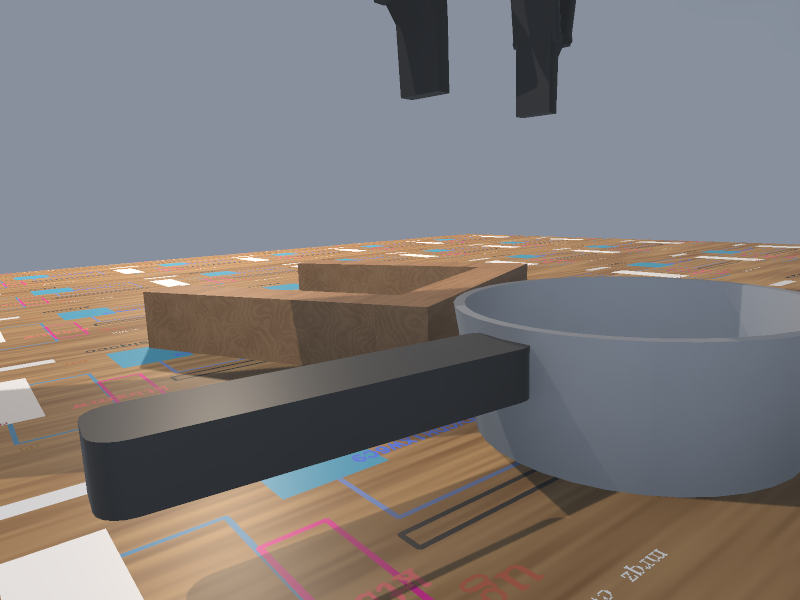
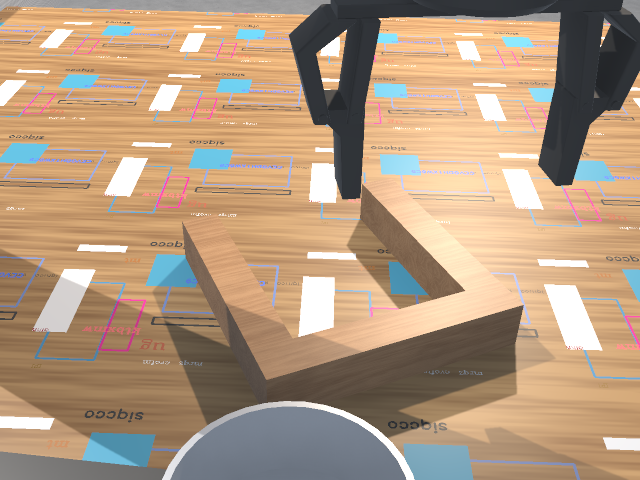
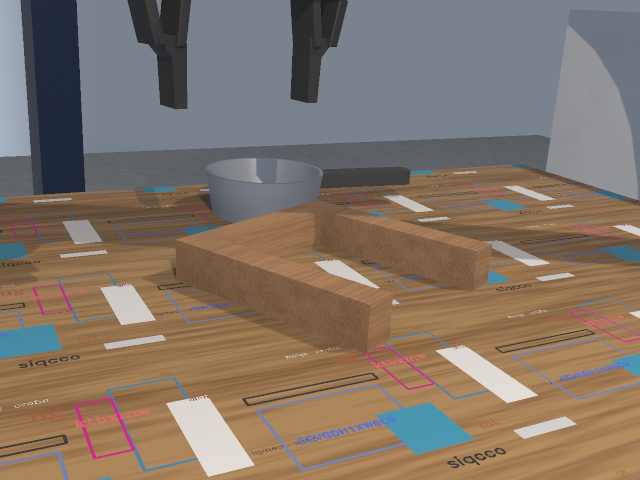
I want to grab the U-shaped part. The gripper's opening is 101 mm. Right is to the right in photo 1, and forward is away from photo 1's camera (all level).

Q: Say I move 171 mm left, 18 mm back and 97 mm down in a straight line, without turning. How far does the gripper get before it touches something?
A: All the way
